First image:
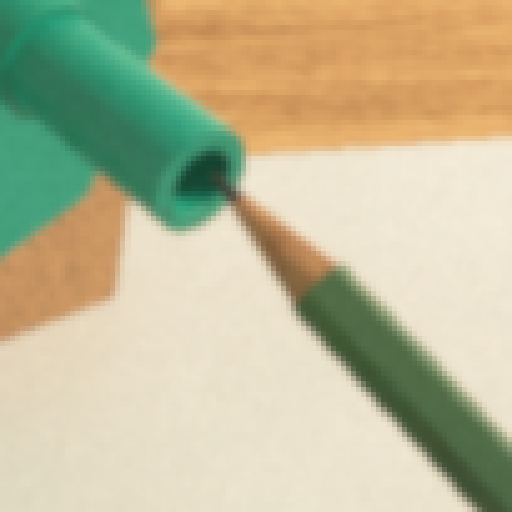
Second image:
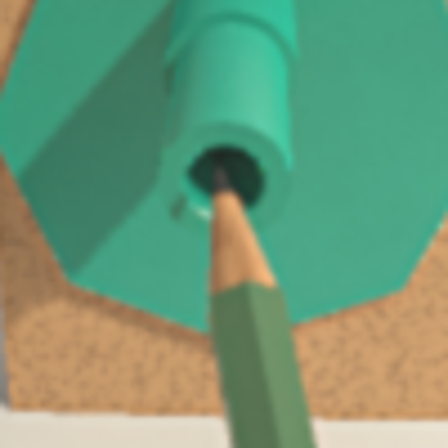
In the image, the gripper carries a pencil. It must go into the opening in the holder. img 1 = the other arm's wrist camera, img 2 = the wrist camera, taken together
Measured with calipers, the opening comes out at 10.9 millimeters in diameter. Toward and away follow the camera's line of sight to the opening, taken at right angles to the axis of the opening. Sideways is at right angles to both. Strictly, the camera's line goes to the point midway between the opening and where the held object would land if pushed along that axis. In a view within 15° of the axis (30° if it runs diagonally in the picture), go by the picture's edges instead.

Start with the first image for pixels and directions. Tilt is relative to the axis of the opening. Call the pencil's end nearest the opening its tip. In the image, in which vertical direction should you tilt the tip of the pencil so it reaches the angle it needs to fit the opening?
Down
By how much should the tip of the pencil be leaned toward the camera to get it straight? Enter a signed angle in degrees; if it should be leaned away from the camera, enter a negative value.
-23°
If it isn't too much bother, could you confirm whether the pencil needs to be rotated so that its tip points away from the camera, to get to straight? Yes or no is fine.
Yes
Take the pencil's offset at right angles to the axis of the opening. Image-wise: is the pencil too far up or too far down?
Too far up
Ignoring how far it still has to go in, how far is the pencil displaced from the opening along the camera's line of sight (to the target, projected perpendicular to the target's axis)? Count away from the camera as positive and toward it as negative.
-2.9 mm
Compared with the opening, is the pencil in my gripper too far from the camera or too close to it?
It's too close to the camera.
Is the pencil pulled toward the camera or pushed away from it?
pulled
